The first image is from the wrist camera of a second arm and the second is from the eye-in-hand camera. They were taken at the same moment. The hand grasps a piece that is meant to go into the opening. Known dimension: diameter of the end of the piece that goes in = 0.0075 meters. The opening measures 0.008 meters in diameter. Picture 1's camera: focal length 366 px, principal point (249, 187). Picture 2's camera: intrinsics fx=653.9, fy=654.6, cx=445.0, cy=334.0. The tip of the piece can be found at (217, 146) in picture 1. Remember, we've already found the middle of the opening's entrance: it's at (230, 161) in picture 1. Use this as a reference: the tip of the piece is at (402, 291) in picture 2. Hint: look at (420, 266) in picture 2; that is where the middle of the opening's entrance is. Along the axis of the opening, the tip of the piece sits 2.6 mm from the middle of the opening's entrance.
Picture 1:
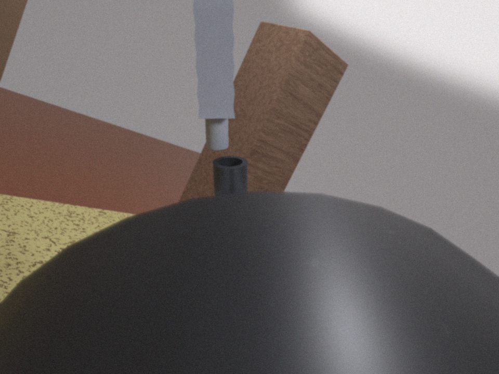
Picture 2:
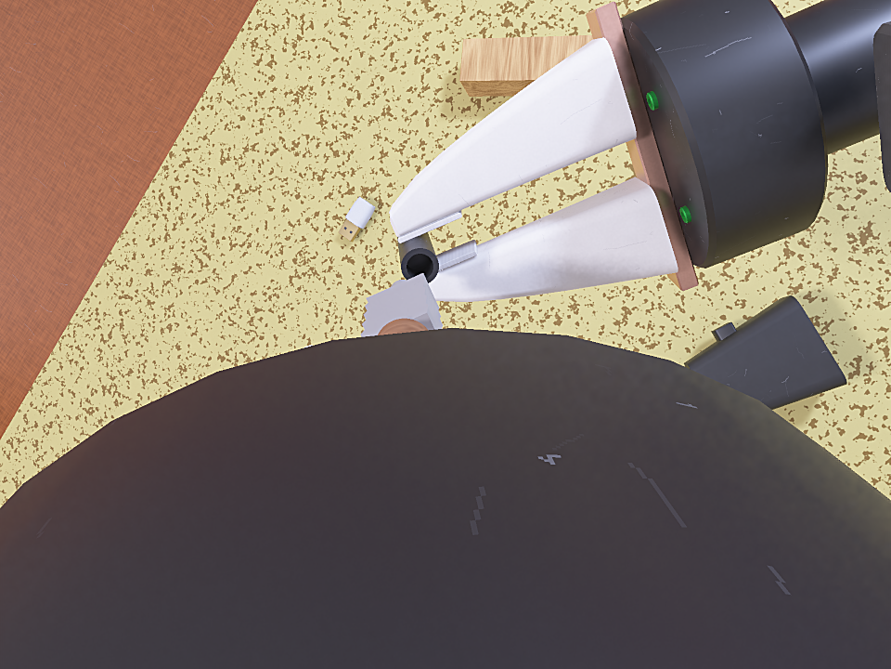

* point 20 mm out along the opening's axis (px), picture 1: (228, 99)
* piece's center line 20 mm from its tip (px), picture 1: (215, 86)
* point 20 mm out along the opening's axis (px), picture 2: (424, 284)
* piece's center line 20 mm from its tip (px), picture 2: (403, 312)
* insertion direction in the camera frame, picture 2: [-0.09, -0.34, 0.94]
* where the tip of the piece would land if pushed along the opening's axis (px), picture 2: (402, 289)
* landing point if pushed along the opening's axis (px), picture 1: (217, 154)
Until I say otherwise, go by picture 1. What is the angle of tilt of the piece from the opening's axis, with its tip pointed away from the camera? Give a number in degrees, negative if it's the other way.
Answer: -1
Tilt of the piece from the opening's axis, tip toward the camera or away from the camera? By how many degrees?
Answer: toward, 1°
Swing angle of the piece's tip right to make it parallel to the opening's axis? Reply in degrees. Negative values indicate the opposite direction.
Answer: 0
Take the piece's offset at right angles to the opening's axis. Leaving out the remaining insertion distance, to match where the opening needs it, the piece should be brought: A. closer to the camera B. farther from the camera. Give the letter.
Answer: A
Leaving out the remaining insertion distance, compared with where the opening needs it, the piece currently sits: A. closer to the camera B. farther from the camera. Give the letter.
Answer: B
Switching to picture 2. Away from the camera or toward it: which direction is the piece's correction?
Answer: Toward the camera.
